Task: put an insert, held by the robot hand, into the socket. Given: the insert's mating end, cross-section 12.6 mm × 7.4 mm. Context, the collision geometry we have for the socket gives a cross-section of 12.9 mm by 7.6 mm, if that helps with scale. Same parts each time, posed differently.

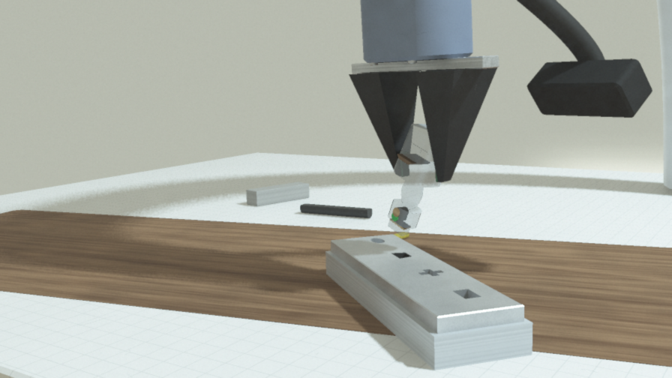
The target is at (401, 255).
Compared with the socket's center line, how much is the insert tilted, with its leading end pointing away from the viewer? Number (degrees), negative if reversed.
11.2
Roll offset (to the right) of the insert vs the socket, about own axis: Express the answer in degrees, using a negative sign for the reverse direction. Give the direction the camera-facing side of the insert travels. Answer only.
22.2

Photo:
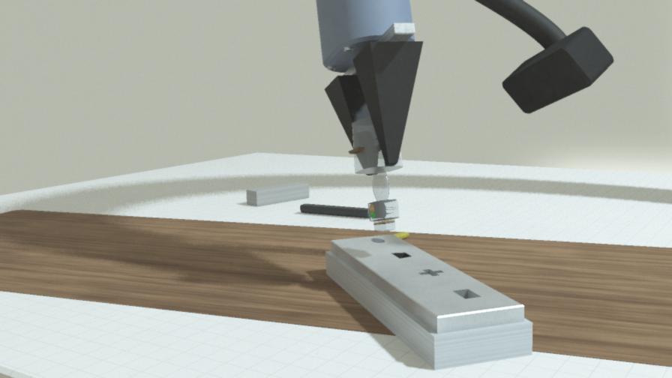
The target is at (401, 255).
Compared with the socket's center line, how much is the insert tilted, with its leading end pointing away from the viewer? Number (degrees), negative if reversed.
-15.7
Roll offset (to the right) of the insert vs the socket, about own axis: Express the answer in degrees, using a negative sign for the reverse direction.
11.8

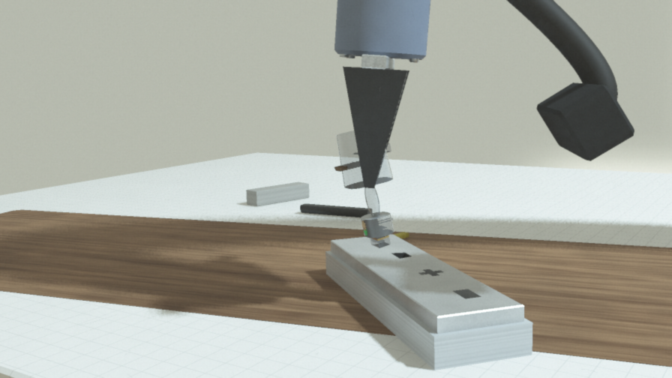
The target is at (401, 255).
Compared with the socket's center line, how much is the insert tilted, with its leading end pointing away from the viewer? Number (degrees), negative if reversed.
-0.2
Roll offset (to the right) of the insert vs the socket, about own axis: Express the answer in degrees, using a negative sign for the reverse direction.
0.2
